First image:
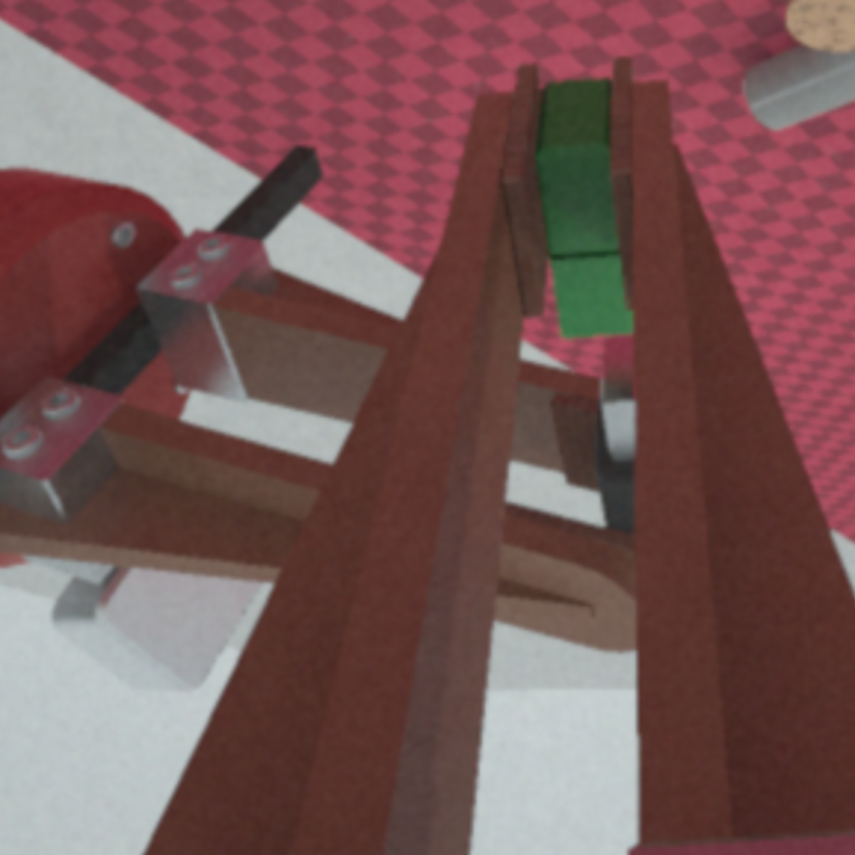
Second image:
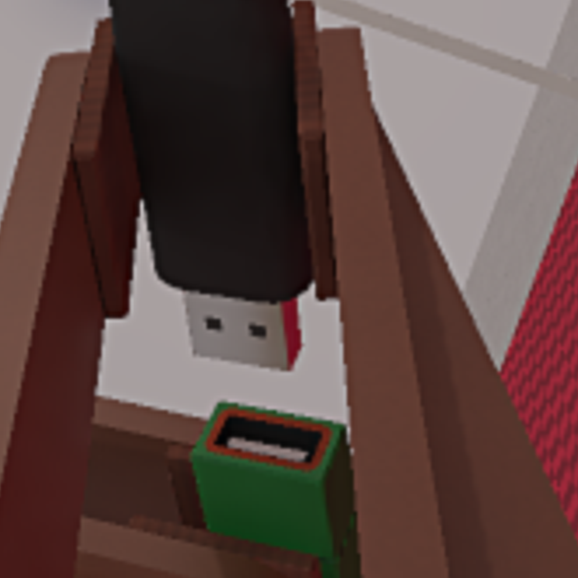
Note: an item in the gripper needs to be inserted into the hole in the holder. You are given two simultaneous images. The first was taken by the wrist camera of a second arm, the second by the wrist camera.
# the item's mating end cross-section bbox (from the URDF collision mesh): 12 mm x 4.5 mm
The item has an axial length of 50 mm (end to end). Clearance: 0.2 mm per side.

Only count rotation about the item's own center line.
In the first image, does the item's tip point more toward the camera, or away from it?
Toward
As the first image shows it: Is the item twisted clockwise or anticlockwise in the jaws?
Anticlockwise
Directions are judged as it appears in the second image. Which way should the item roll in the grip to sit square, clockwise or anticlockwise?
Anticlockwise
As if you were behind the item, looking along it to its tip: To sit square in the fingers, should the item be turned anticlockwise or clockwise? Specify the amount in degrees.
19.8° anticlockwise
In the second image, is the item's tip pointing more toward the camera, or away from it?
Away
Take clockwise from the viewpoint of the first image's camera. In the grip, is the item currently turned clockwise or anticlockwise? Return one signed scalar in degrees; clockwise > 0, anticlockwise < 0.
-19.8
